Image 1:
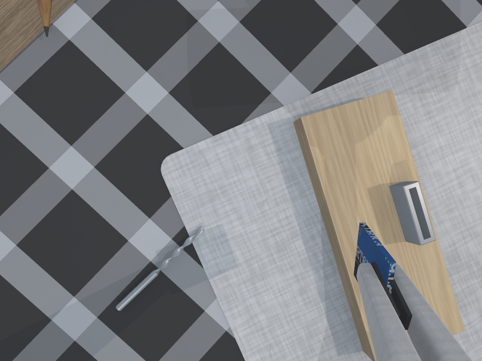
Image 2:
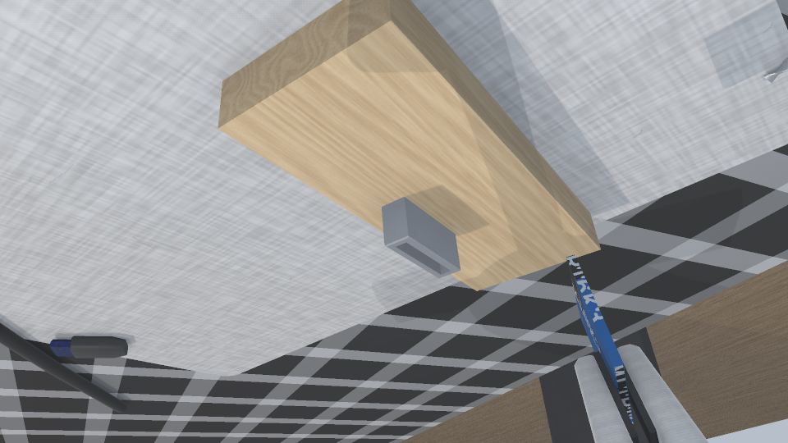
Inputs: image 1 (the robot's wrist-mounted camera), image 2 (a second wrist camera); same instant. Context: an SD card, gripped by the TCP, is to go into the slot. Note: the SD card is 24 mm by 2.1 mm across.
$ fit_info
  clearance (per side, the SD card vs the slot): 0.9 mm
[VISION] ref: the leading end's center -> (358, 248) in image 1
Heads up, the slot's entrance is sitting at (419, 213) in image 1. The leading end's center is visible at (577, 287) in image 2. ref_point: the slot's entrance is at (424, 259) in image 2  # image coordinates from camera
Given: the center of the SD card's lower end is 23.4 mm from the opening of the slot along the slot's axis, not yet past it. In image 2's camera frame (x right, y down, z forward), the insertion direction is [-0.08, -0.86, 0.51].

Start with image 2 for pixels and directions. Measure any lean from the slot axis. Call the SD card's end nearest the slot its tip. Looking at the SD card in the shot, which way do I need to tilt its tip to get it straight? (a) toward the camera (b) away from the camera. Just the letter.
a

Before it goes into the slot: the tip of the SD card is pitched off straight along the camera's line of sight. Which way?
Away from the lens

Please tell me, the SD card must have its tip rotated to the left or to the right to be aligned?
To the right.

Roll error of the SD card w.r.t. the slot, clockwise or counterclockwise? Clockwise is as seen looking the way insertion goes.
Clockwise

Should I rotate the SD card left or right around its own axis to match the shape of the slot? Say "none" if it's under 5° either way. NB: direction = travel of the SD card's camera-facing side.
Left

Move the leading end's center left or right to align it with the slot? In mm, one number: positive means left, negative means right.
39.8

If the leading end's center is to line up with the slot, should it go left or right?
Left

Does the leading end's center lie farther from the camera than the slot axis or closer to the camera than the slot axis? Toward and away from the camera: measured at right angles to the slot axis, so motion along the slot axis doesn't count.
Closer

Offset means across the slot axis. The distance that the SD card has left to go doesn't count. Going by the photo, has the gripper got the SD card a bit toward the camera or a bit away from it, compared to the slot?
A bit toward the camera, 16.4 mm.

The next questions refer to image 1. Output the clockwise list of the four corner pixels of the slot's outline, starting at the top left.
(408, 189), (415, 186), (431, 237), (423, 239)

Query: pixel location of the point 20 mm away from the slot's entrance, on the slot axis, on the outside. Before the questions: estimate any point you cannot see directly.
(446, 216)

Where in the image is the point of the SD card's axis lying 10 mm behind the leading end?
(366, 261)

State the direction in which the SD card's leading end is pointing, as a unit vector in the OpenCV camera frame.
[0.00, -0.30, 0.95]

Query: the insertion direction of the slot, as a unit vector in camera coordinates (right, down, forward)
[-0.11, 0.02, 0.99]

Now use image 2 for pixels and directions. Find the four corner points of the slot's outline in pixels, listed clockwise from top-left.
(395, 246), (406, 242), (451, 271), (440, 274)

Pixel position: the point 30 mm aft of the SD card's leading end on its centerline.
(620, 389)

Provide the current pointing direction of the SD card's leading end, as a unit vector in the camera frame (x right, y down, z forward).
[-0.07, -0.64, 0.77]

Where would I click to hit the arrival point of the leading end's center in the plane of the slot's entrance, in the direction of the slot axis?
(557, 209)

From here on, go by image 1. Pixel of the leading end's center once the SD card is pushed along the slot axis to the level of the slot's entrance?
(338, 240)

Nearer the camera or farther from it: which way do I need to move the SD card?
Farther from it.
